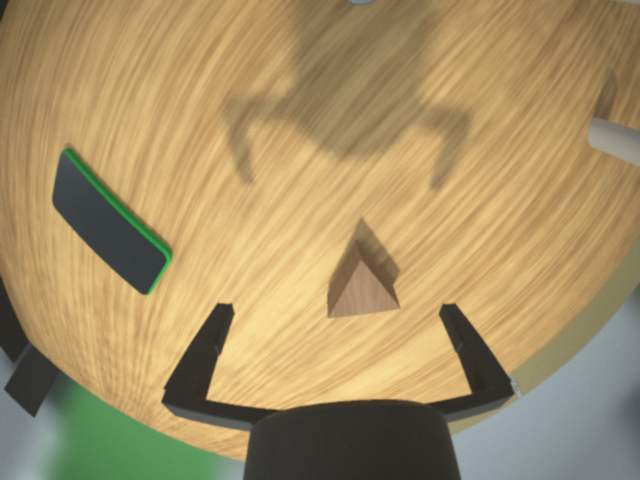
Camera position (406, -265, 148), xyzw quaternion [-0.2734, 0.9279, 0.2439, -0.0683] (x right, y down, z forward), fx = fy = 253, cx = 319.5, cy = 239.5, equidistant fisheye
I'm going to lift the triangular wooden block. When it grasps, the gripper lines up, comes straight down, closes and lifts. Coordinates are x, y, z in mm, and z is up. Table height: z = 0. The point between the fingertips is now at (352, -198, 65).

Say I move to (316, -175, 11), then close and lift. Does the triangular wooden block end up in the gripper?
Yes

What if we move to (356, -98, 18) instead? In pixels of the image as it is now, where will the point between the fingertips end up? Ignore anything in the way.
(262, 338)

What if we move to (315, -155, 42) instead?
(344, 344)

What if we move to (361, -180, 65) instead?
(304, 327)

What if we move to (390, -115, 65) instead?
(213, 360)
